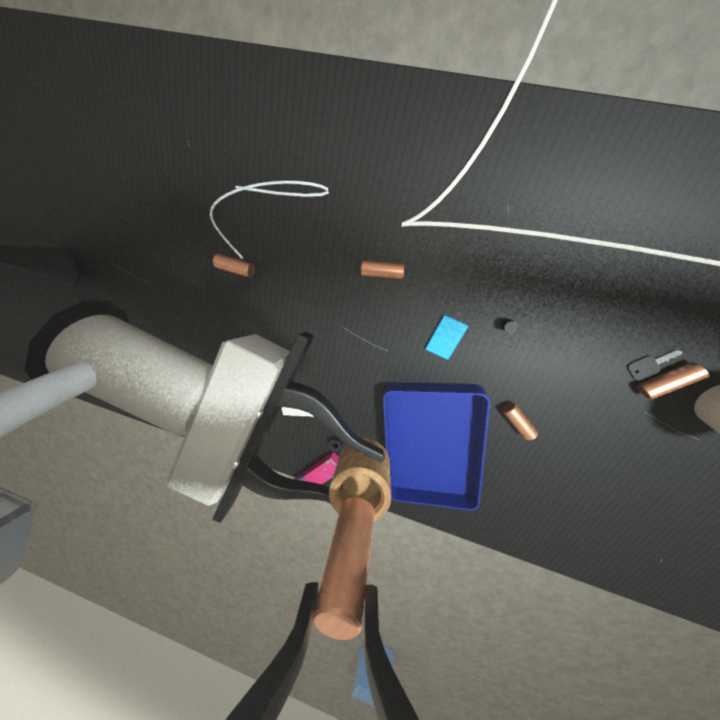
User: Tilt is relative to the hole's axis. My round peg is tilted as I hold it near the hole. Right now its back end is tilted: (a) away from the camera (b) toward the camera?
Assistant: a
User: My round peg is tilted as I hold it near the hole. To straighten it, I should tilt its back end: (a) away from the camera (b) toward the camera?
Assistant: b
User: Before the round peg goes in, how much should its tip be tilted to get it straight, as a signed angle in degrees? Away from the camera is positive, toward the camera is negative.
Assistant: +10°
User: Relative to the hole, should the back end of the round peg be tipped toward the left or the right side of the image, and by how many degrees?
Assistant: Toward the right side, 3 degrees
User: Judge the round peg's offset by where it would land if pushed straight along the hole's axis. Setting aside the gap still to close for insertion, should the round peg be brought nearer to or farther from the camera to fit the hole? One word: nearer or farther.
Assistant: nearer
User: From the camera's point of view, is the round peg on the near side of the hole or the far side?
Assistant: The far side.
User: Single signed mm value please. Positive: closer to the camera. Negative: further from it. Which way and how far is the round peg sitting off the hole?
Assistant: -6.1
